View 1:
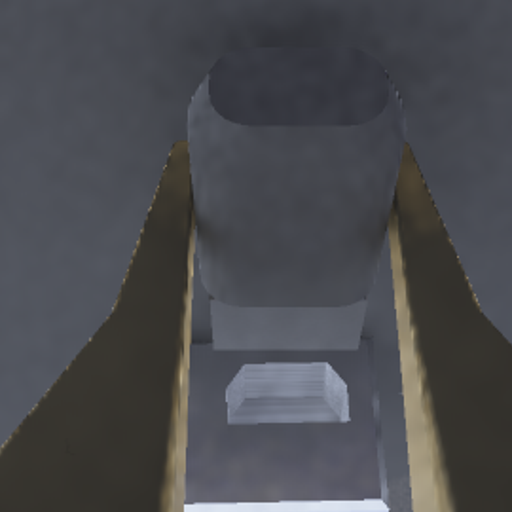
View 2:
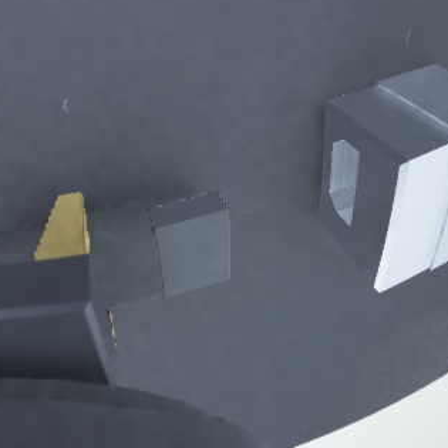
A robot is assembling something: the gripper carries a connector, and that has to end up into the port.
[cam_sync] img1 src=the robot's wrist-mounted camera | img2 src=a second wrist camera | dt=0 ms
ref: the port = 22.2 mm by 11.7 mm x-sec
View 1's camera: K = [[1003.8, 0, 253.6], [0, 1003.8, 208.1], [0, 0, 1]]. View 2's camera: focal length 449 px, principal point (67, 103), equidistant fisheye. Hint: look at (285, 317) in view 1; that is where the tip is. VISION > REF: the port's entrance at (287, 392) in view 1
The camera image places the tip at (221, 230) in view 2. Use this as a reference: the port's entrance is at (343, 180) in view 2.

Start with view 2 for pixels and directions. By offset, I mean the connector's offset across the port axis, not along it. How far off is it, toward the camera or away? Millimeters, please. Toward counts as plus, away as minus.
+1 mm
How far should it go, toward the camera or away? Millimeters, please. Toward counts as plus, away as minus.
-1 mm
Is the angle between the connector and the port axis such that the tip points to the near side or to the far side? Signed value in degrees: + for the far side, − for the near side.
0
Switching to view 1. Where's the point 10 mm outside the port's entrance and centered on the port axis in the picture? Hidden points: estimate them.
(288, 370)
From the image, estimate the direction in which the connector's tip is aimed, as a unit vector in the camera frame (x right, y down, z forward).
[0.00, 0.55, 0.84]
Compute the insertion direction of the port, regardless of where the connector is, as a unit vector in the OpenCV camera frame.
[0.00, 0.55, 0.84]
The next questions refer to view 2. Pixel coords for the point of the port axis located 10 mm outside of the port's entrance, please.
(310, 191)
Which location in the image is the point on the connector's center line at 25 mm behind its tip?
(116, 258)
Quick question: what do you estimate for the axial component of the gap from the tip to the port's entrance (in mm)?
35 mm
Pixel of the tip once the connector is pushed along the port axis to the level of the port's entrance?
(347, 189)
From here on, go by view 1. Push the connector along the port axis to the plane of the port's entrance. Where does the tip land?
(279, 403)
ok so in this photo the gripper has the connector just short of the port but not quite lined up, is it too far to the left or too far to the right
too far to the left
